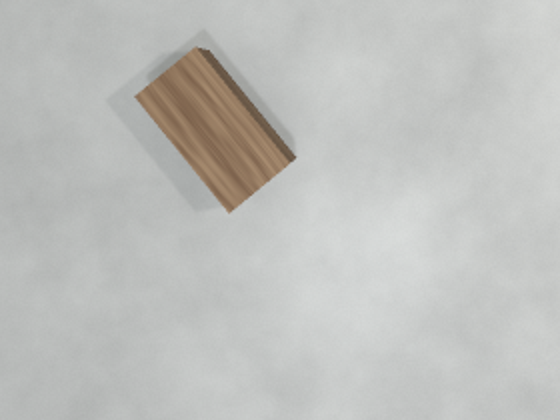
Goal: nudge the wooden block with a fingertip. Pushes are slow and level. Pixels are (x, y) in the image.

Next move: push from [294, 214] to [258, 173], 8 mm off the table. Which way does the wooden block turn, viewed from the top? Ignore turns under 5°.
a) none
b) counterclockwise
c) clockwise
a
